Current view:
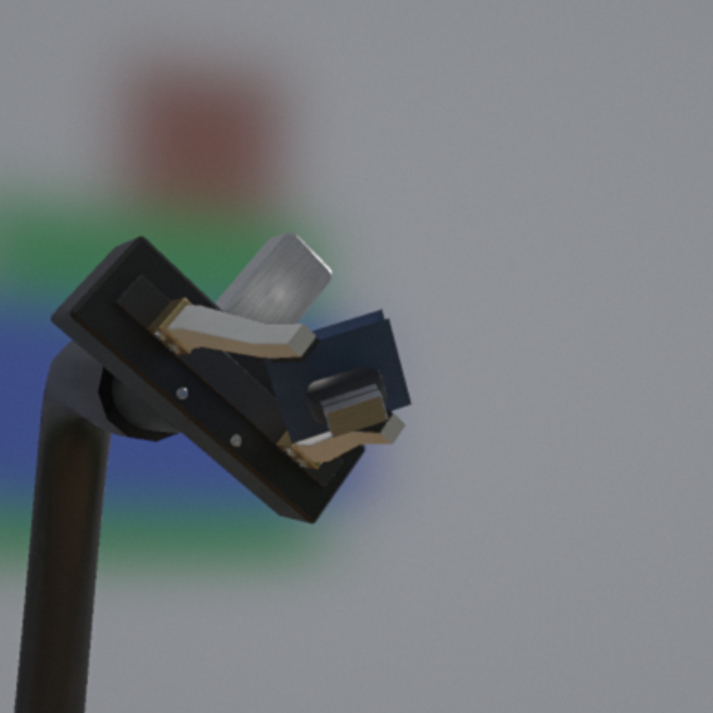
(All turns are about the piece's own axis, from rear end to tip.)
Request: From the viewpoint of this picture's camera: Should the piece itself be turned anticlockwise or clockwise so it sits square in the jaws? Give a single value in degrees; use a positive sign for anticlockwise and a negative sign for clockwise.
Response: 27.1
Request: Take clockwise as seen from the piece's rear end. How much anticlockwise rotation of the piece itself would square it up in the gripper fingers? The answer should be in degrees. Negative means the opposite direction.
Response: -27.1
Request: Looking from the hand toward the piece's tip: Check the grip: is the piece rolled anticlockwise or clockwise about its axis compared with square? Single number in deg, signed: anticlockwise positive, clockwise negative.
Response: 27.1
